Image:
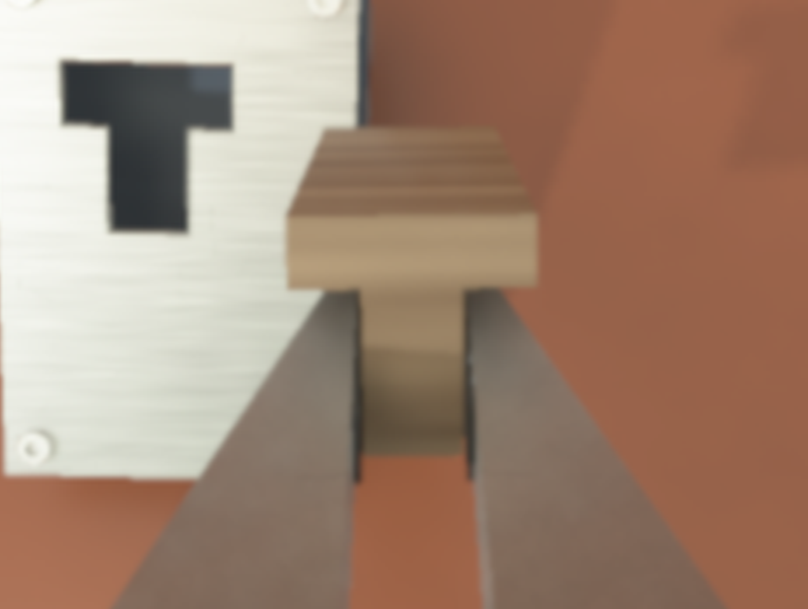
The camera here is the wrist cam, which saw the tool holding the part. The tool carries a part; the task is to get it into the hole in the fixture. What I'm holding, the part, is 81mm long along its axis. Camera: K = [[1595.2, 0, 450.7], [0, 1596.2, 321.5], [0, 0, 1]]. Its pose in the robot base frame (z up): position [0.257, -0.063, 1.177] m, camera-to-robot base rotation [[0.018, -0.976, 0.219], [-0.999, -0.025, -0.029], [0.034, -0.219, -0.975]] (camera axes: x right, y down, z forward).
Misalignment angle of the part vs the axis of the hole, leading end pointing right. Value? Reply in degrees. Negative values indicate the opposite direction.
0
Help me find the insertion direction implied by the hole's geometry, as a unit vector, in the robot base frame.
[0.44, 0.00, -0.90]
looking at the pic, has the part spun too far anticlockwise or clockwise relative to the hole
anticlockwise
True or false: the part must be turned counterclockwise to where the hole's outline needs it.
False
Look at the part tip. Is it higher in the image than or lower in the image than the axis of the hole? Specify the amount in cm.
Lower, 0.55 cm
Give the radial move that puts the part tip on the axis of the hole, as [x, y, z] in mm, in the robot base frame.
[3.6, 45.6, 1.7]
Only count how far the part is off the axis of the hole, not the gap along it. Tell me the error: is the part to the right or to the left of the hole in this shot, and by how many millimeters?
To the right, 45.5 millimeters
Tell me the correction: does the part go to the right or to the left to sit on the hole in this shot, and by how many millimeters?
To the left, 45.5 millimeters
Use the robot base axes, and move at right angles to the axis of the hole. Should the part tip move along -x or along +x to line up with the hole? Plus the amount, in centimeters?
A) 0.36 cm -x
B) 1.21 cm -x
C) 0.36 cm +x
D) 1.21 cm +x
C
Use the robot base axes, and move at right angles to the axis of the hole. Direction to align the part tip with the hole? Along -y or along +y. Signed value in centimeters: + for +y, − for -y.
4.56
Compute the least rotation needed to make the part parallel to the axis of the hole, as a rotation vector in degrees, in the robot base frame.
[0, 0, 0]
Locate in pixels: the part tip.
(410, 211)
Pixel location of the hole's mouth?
(147, 148)
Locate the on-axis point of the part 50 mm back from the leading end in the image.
(411, 278)
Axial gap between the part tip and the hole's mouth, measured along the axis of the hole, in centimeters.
Hard to tell from nearly end-on: probably 2.50 to 5.40 cm. A look from the side would help.
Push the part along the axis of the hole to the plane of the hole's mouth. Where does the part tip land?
(411, 179)
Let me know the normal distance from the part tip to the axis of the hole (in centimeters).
4.58 cm
